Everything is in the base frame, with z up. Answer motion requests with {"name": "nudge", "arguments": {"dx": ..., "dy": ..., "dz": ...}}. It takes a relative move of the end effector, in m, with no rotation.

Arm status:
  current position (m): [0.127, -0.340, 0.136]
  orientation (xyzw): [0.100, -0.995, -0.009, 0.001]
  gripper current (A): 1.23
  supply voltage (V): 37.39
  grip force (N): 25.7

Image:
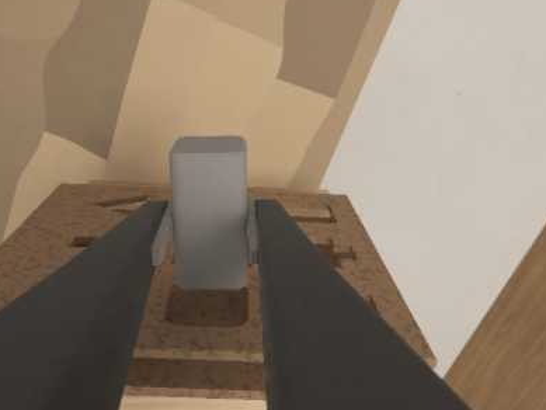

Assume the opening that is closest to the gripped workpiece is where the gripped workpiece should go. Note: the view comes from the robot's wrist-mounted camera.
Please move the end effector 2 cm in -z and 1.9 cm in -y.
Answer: {"name": "nudge", "arguments": {"dx": 0.000, "dy": -0.019, "dz": -0.020}}
